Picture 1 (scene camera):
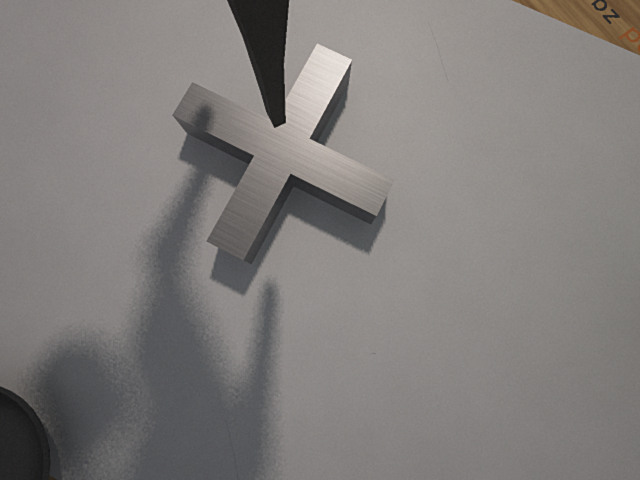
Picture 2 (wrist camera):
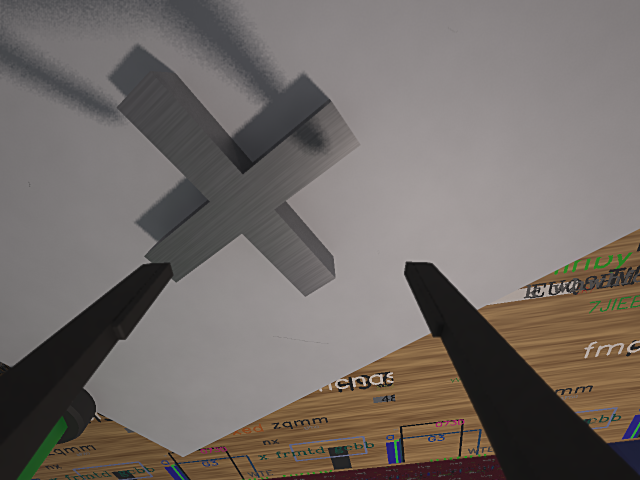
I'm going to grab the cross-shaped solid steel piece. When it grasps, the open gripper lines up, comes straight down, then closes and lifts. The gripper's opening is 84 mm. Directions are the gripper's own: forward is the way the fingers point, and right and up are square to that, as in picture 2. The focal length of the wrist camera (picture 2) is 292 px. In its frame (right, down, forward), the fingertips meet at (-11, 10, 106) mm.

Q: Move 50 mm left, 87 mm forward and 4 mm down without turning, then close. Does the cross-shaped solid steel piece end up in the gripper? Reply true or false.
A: true

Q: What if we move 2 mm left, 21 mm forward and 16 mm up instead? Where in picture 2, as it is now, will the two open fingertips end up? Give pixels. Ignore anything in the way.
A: (180, 204) and (391, 204)

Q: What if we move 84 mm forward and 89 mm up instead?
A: (205, 12) and (383, 13)

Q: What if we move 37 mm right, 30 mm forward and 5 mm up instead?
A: (282, 220) and (470, 220)

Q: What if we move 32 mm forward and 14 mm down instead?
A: (208, 255) and (382, 254)

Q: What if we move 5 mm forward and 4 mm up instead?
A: (175, 252) and (402, 251)

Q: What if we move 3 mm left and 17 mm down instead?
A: (175, 305) and (390, 304)

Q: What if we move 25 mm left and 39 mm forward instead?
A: (155, 222) and (331, 222)

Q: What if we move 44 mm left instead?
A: (50, 269) and (284, 267)
